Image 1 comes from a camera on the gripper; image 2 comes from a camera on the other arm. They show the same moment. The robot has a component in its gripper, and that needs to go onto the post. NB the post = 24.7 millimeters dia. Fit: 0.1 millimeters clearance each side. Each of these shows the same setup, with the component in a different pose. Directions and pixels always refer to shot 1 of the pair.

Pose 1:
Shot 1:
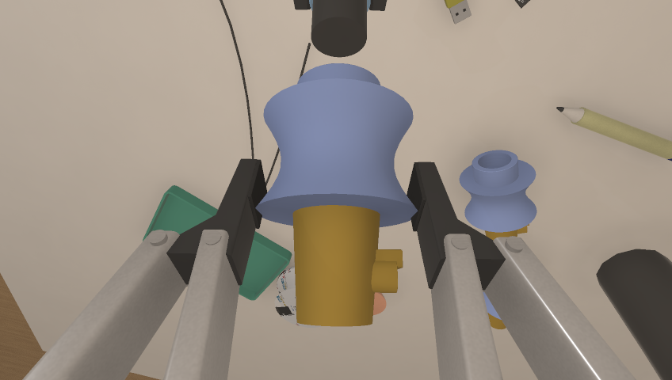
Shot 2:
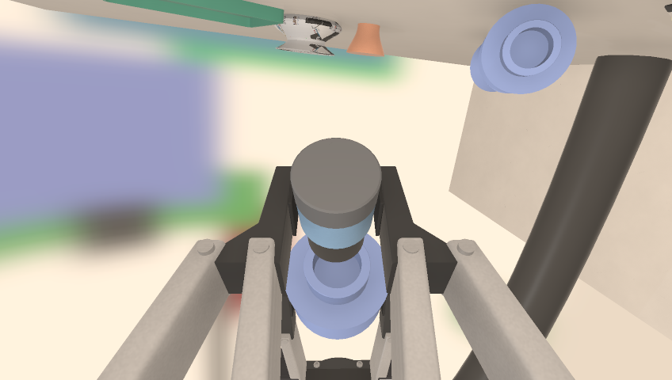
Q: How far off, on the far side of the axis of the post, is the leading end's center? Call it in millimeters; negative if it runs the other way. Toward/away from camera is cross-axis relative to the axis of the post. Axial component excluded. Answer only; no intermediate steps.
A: -3.3
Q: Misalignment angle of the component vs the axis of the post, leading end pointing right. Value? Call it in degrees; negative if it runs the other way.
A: -0.4
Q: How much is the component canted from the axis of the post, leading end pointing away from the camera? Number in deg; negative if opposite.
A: 0.0
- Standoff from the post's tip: 28.1 mm

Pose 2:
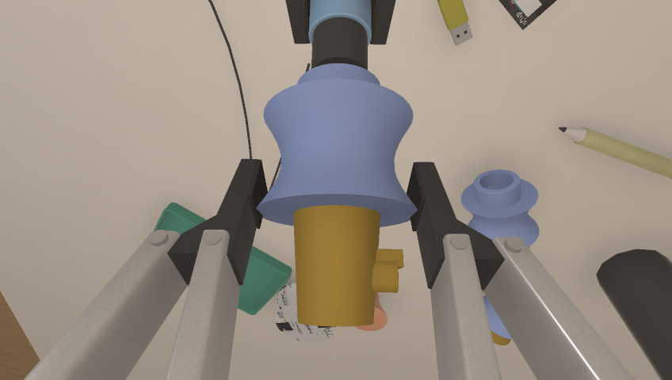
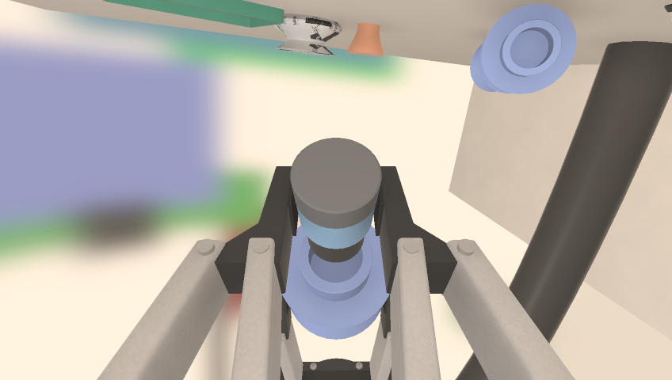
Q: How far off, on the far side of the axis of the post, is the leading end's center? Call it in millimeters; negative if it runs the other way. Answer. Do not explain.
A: -5.4
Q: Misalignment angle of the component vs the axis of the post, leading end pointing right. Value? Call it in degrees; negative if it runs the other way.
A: -0.2
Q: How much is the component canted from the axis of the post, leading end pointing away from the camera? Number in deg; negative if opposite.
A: 0.0
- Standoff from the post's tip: 10.5 mm

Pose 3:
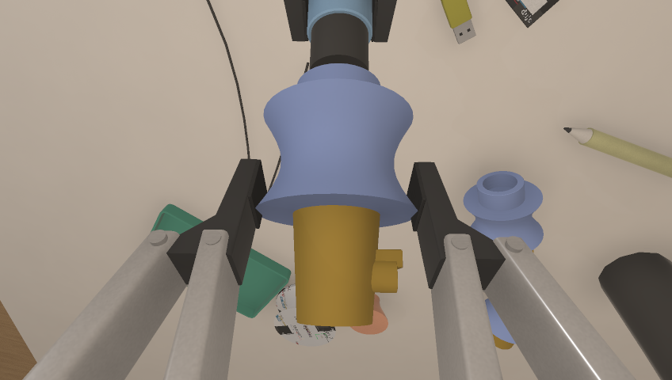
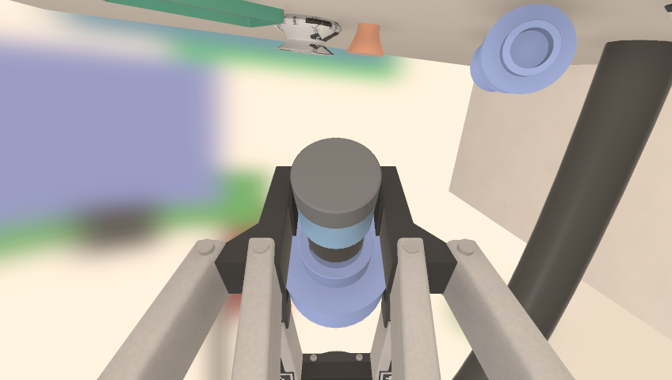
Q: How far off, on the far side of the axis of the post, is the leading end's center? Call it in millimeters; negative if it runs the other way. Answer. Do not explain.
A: 0.0
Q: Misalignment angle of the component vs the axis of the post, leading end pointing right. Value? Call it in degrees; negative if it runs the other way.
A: 0.0
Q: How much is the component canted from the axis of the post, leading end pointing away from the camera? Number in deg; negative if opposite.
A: 0.0
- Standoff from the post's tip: 7.2 mm

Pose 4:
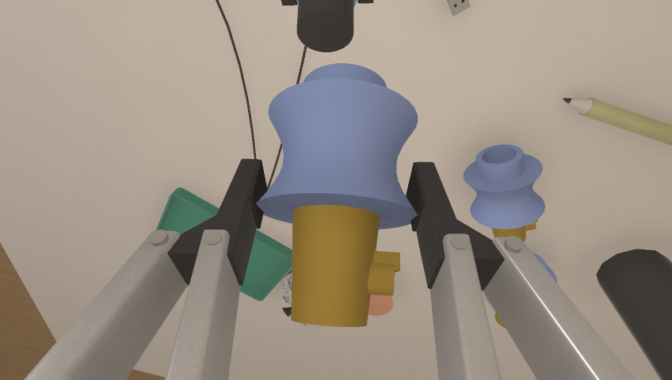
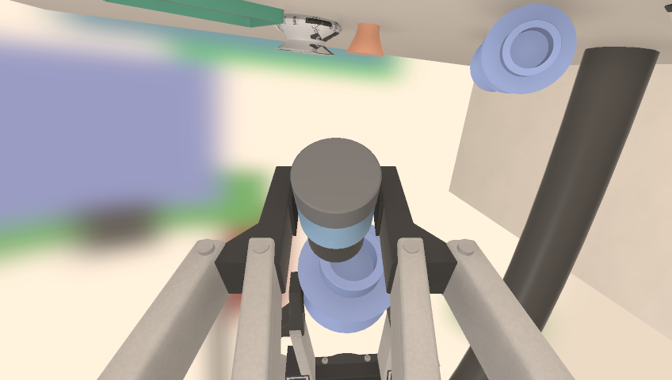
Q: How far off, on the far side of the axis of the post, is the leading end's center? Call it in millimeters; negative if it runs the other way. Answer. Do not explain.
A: -0.3
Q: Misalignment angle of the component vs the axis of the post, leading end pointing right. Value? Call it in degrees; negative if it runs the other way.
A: 2.7
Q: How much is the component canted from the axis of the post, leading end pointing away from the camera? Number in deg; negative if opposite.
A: -0.1
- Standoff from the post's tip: 28.3 mm

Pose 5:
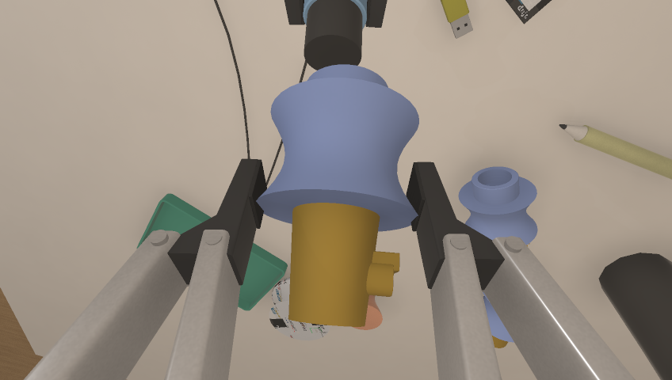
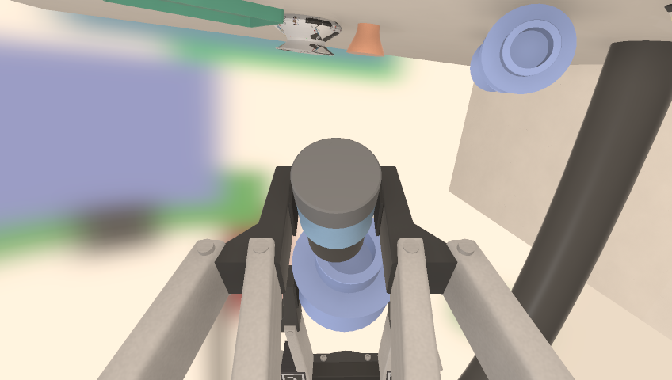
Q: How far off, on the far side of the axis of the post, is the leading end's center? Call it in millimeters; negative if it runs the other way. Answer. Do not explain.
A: 0.1
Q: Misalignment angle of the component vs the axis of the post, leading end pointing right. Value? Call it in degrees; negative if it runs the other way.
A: 2.3
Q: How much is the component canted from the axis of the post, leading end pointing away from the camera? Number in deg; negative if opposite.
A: 1.0
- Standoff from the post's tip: 17.1 mm
